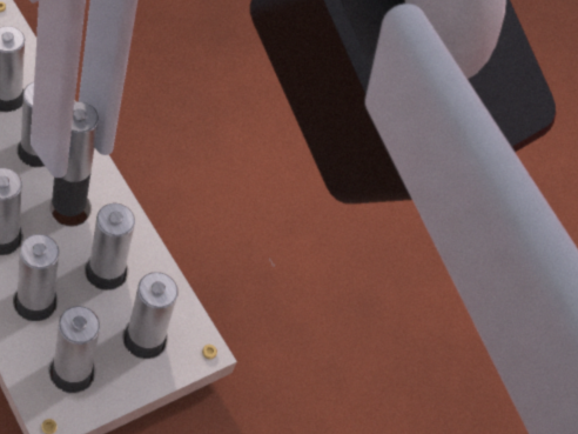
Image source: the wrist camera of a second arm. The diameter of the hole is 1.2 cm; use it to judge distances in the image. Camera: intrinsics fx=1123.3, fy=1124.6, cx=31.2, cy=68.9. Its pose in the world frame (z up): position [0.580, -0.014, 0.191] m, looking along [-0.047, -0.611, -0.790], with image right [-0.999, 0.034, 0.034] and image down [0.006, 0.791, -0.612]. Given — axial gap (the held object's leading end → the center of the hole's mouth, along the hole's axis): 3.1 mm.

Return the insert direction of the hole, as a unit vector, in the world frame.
[0.00, 0.00, -1.00]
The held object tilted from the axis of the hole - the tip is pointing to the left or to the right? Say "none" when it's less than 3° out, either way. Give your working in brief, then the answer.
Tip at x=69, y=201
30 mm back along its center line: x=75, y=145
If it were straight, that would be at x=75, y=145
The difference has a component of 0.1 px to the right
At about 3.6 px/mm, that's 0.1 / 3.6 = 0.0 mm
Its back end leans asin(0.0 / 30) = 0° that way
Final answer: none
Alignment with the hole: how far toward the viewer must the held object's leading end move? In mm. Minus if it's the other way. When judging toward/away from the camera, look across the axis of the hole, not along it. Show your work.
Tip at x=69, y=201, hole at x=70, y=208
Gap along the axis ≈ 3.1 mm
Pushed straight in, it lands at x=68, y=206
Its miss has a component of 0.9 px away from the viewer
Scale that way ≈ 2.87 px/mm
Offset = 0.9 / 2.87 = 0.3 mm
Final answer: 0.3
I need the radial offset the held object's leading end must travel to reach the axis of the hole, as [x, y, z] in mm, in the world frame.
[-0.6, 0.4, 0.0]
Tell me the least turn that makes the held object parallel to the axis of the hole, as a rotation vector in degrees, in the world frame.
[0, 0, 0]
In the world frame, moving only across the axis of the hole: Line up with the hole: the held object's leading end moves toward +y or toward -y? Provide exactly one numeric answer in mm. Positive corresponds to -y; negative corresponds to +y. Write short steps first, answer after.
Move to the right ≈ 0.6 mm, along [-0.99, 0.15, 0.00]
Move away from the viewer ≈ -0.3 mm, along [-0.15, -0.99, 0.00]
y: 0.6 × 0.15 + -0.3 × -0.99 = 0.4 mm
Final answer: -0.4
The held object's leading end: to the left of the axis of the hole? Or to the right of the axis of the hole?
left
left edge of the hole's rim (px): x=50, y=205
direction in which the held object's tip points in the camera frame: [-0.03, 0.61, 0.79]
